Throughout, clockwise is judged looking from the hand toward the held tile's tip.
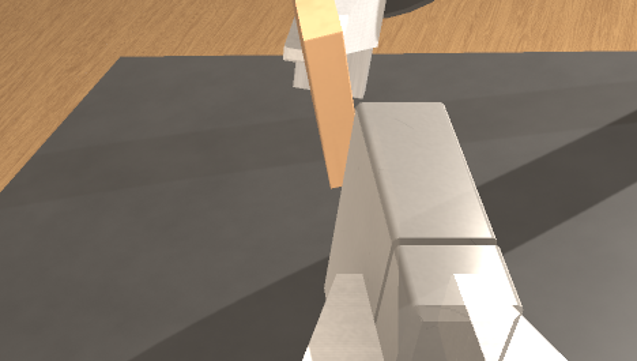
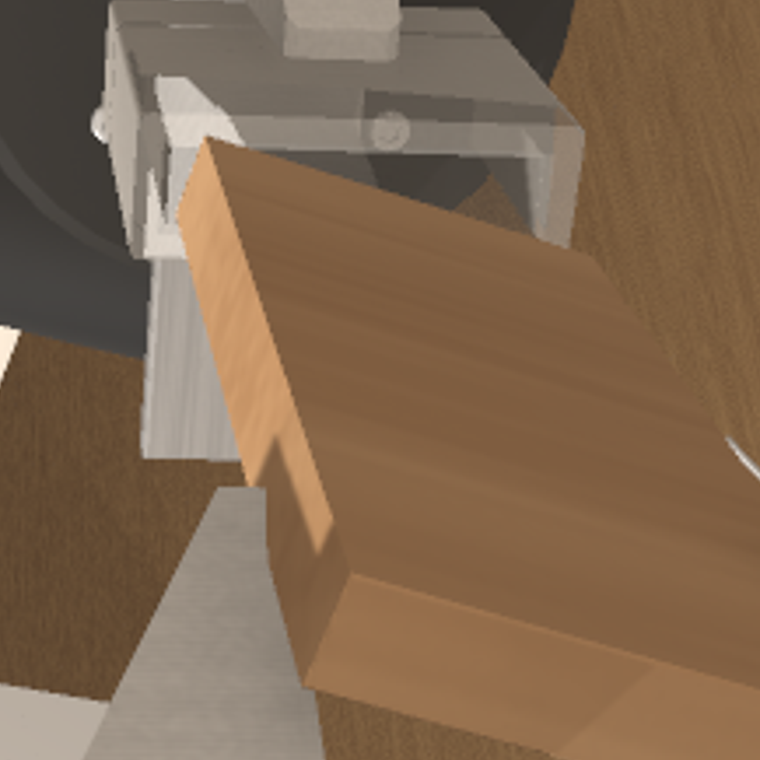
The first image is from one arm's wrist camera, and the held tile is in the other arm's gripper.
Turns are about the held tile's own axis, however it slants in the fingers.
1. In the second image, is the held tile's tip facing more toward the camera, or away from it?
away
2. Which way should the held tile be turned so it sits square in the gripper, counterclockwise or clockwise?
counterclockwise
